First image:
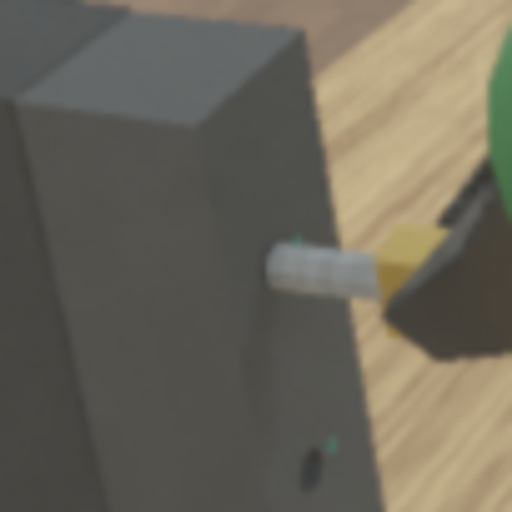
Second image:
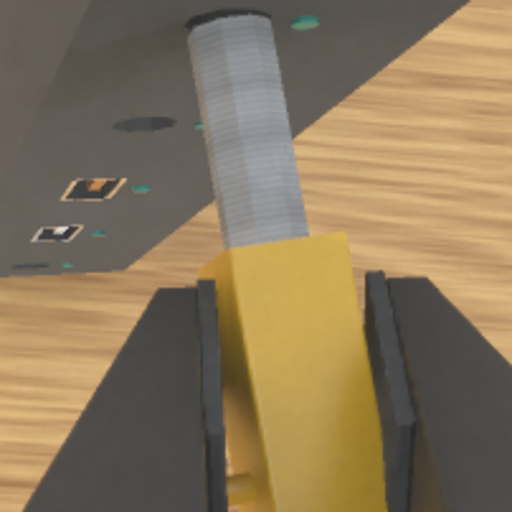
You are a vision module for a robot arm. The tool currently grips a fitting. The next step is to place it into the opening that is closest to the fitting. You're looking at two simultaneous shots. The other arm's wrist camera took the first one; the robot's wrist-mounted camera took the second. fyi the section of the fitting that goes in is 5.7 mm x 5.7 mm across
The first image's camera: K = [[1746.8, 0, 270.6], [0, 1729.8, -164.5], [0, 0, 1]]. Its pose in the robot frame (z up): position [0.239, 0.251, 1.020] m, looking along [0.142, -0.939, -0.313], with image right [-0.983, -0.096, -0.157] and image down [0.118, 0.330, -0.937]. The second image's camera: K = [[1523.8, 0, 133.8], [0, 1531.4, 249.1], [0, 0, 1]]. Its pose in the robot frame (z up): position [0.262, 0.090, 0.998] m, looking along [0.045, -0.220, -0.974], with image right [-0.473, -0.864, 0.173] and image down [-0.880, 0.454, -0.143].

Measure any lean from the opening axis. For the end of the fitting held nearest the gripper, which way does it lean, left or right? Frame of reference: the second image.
right

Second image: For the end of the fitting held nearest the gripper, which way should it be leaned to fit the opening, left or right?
left

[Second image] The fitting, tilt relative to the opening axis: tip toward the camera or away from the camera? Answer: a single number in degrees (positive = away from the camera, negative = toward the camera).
-2

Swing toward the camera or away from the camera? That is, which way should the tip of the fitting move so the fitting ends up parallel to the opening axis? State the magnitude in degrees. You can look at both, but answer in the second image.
2° away
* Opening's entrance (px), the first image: [273, 266]
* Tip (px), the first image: [276, 266]
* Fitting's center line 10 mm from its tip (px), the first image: [345, 274]
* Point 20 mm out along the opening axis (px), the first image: [408, 291]
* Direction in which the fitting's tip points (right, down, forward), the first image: [-0.90, 0.00, 0.44]
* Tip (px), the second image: [228, 26]
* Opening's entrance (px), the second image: [227, 21]
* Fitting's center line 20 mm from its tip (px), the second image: [276, 300]
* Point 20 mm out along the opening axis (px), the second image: [249, 297]
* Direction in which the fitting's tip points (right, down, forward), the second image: [-0.17, -0.98, 0.11]
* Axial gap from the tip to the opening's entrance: 0.4 mm
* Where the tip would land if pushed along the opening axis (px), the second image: [227, 21]
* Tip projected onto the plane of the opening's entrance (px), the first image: [273, 265]

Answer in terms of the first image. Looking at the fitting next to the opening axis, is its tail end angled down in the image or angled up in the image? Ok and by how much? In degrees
3° up
